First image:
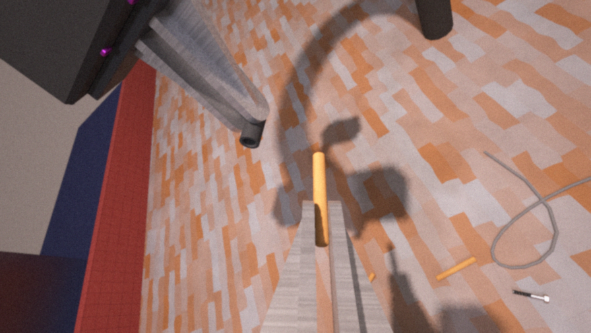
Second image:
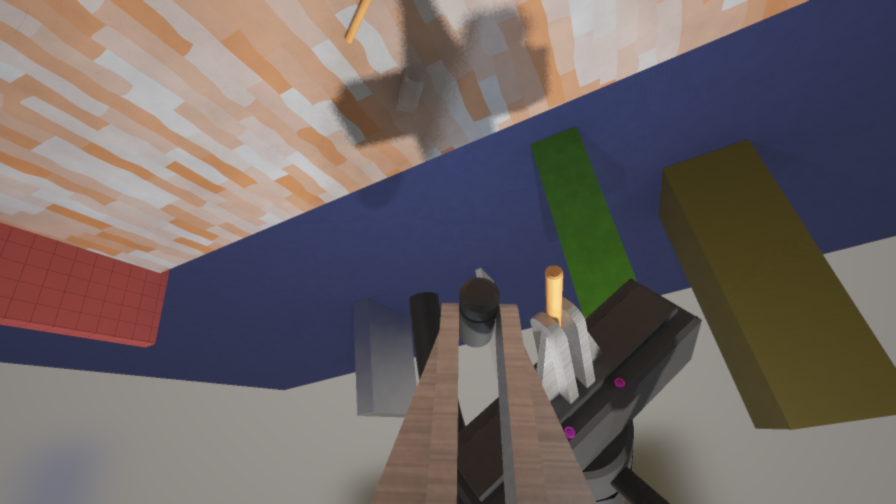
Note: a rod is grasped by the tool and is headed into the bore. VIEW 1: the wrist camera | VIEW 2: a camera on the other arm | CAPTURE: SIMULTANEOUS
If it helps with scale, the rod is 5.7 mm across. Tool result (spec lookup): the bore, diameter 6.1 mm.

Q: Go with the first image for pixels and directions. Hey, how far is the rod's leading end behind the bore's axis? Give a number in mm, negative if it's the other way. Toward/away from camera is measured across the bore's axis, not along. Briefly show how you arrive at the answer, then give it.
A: The first image: leading end at (318, 155), bore at (249, 142)
The second image: leading end at (553, 271), bore at (475, 331)
Let g be the gap along the axis, d the offset away from the first image's camera, and s the offset to the right in the first image
s ≈ 34.2 mm
In the first image it looks -4.1 mm out along the axis: 0.85 g + 0.52 d - 0.08 s = -4.1
In the second image it looks 23.5 mm across the axis (right is positive): -0.84 d + 0.54 s = 23.5
Solving: g = 2.1 mm, d = -6.0 mm
=> -6.0
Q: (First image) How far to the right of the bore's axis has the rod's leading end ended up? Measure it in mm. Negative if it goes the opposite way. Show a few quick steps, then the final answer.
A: Leading end at (318, 155), bore at (249, 142)
Gap along the axis ≈ 2.2 mm
Pushed straight in, it lands at (319, 151)
Its miss has a component of 70.3 px to the right
Scale that way ≈ 2.06 px/mm
Offset = 70.3 / 2.06 = 34.1 mm
=> 34.1
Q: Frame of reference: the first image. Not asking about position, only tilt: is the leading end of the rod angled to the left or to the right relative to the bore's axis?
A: left
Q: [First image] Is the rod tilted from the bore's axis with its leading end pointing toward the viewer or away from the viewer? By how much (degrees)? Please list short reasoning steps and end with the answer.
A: Leading end at (318, 155)
30 mm back along its center line: (320, 211)
If it were straight, that would be at (310, 215)
The difference has a component of 4.6 px toward the viewer
At about 0.91 px/mm, that's 4.6 / 0.91 = 5.1 mm
Its rear end leans asin(5.1 / 30) = 10° that way, so its leading end points away from the viewer
=> 10 deg away
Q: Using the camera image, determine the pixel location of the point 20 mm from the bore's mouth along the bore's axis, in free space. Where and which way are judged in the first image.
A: (238, 178)
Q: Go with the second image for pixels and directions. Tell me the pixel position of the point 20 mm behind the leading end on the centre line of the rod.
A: (553, 300)
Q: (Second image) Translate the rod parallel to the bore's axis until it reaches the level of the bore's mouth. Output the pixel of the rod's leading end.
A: (555, 267)
